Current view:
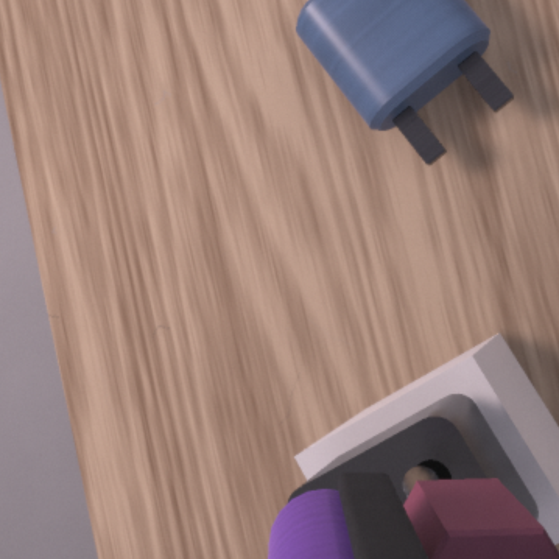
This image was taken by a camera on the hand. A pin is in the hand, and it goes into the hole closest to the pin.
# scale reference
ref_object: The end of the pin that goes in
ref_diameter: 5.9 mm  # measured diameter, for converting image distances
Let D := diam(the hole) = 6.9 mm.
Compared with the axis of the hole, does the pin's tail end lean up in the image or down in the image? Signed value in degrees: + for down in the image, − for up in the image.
1
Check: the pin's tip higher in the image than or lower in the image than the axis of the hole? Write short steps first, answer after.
Leading end at (420,484), hole at (432,479)
Gap along the axis ≈ 10.3 mm
Pushed straight in, it lands at (431,469)
Its miss has a component of 9.6 px up in the image
Scale that way ≈ 5.74 px/mm
Offset = 9.6 / 5.74 = 1.7 mm
Final answer: higher
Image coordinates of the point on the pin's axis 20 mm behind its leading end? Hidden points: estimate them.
(444,524)
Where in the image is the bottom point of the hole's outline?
(432,498)
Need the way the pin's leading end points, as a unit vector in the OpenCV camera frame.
[0.00, 0.00, 1.00]
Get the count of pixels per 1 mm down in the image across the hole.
5.7
